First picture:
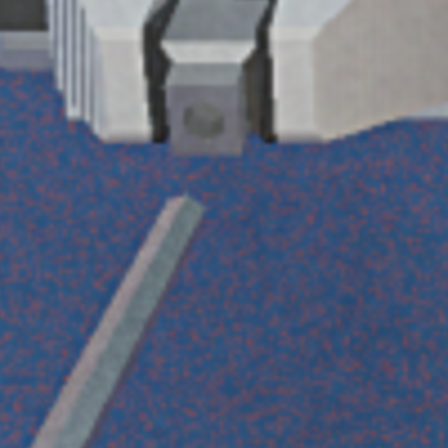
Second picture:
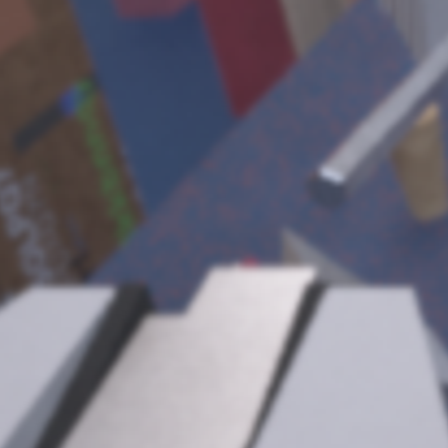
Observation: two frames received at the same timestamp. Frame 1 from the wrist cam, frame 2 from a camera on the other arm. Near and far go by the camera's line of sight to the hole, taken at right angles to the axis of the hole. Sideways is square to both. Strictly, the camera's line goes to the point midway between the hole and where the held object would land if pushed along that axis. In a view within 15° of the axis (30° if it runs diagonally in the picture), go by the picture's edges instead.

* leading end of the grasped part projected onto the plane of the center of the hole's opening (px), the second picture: (259, 319)
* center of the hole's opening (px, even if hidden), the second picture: (272, 315)

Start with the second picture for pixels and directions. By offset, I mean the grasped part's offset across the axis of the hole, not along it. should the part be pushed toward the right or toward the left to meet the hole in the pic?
toward the right

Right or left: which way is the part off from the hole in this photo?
It's off to the left.
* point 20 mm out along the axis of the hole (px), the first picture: (174, 212)
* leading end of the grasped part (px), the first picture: (187, 211)
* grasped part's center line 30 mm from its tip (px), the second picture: (439, 71)
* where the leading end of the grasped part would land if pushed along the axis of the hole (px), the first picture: (214, 124)
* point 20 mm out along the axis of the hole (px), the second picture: (339, 181)
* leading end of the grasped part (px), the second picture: (325, 190)
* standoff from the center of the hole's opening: 19.1 mm
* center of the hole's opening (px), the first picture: (203, 120)

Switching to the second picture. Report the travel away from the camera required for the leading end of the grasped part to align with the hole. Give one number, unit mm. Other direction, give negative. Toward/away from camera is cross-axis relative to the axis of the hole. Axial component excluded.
-0.9

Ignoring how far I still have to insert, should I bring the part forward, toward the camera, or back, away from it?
I should bring it forward.

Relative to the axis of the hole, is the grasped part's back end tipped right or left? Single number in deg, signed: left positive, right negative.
-10

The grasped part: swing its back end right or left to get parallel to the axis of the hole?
left
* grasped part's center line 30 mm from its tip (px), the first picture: (75, 423)

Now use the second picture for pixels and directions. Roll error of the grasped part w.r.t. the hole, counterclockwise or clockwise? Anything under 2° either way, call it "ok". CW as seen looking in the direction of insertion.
clockwise

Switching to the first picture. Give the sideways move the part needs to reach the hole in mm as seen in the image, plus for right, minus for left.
-1.1 mm

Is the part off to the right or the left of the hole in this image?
The right
